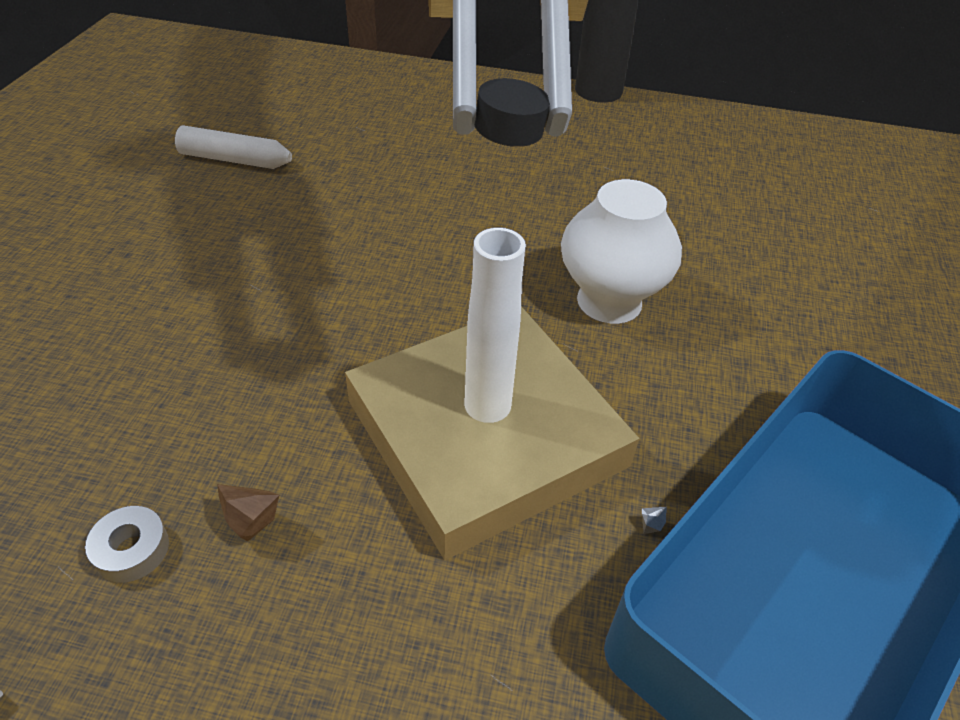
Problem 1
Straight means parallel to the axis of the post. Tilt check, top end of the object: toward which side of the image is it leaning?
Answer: Right
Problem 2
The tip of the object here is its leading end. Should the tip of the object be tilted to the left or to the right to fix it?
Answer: The tip should be tilted to the right.
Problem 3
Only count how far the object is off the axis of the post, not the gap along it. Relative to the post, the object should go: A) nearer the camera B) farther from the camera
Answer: B
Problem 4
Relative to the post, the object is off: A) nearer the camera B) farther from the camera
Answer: A
